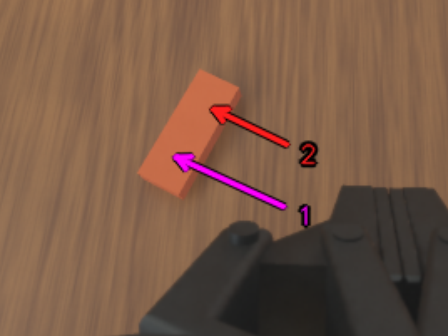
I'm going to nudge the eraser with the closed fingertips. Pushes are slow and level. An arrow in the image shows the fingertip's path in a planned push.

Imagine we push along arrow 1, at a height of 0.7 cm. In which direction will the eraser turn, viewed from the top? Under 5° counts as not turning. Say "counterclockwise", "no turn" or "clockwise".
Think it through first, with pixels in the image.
The push goes from (283, 206) to (176, 157).
In the image, it goes mostly left.
The center of mass is at (191, 132).
The push's line passes below the center of mass.
Pushing left, below the center of mass, turns it clockwise.
Answer: clockwise
